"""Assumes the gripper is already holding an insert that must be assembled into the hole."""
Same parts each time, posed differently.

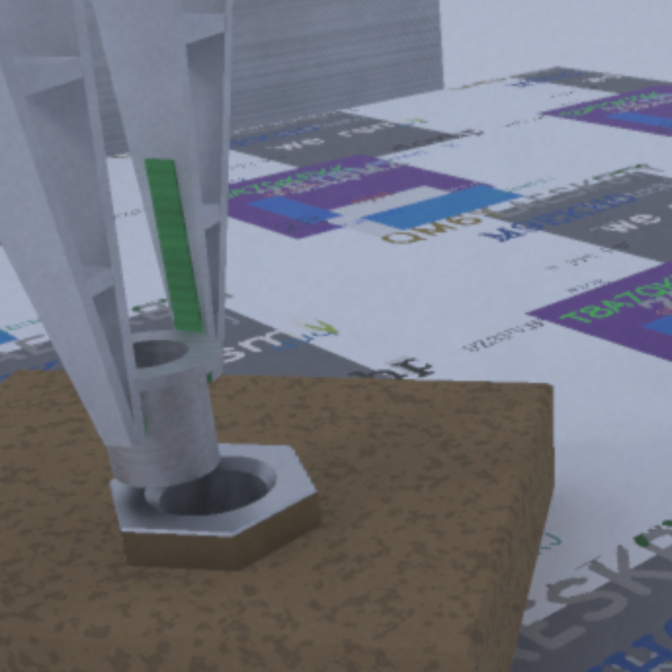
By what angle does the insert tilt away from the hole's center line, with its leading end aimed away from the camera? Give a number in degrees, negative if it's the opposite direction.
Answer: -2
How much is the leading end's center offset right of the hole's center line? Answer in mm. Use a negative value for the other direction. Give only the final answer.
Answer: -6.6
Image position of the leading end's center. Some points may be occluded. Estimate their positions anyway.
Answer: (167, 464)
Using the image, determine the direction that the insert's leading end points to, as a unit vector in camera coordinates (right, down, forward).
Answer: [0.05, 0.87, 0.49]
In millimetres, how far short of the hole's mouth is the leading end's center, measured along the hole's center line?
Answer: 2.9 mm

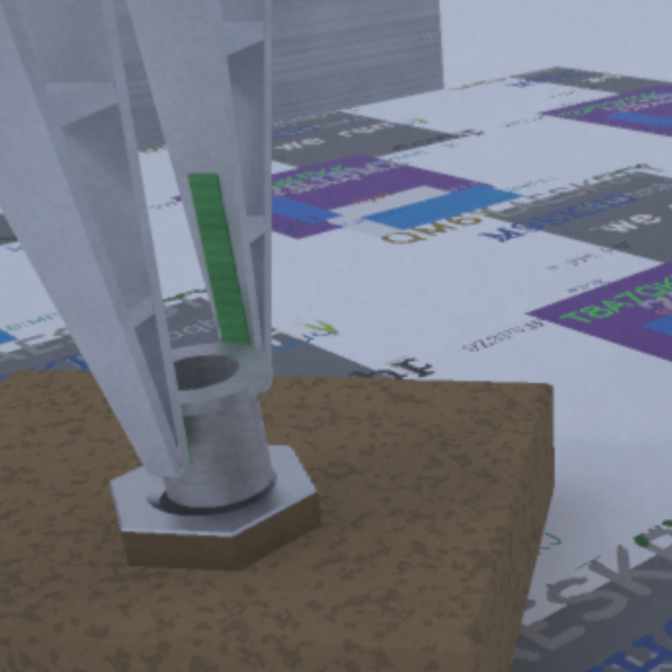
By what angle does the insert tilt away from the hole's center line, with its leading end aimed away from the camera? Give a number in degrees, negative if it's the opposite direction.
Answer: 0
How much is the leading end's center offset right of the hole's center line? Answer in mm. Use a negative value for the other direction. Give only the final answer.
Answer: 1.5
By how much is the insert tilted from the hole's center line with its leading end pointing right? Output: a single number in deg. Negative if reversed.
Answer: 2
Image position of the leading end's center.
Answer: (219, 480)
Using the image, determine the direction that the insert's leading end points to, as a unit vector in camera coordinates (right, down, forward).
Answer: [0.07, 0.84, 0.54]
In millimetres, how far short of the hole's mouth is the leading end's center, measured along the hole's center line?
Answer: 1.2 mm

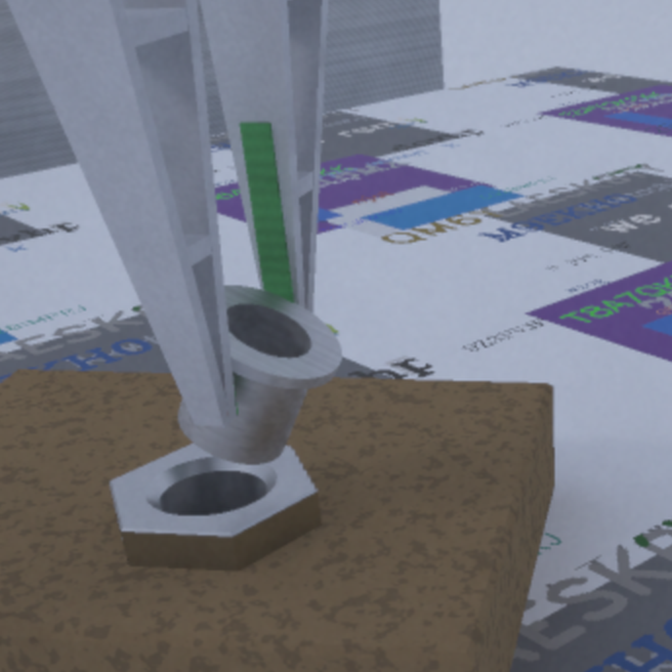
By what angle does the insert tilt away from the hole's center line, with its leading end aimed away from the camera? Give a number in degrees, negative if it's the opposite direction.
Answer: 14
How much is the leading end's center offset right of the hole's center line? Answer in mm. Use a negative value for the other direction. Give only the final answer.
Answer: 4.9
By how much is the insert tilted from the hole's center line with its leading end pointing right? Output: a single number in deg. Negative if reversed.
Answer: -23
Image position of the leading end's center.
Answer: (232, 429)
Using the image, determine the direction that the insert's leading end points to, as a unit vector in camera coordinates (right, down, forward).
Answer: [-0.41, 0.71, 0.58]
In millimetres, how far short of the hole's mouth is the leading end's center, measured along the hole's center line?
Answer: 10.5 mm

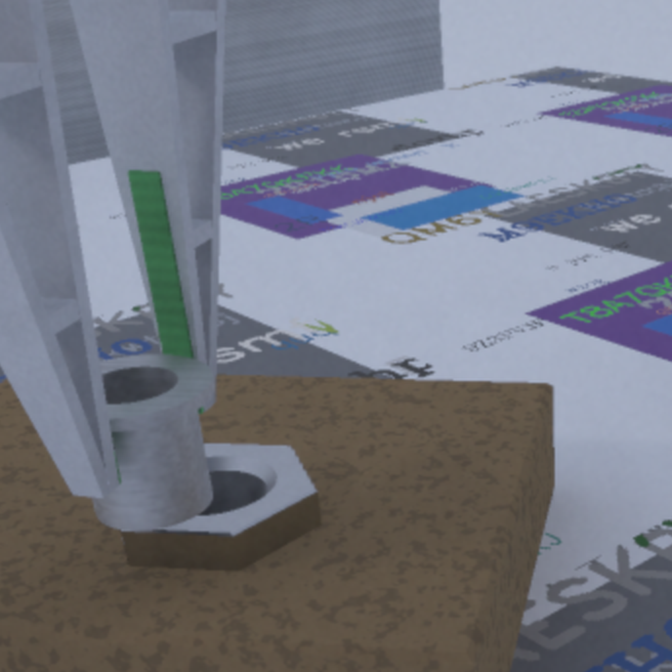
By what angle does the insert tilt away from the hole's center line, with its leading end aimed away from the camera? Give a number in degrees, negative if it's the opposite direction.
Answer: 0
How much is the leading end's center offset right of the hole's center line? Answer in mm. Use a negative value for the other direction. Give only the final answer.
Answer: -9.3
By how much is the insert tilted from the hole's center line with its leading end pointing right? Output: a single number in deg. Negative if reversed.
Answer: 0
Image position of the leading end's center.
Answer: (154, 502)
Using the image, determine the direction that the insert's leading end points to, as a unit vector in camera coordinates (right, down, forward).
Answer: [0.04, 0.85, 0.53]
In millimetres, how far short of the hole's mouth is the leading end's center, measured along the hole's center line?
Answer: 5.5 mm
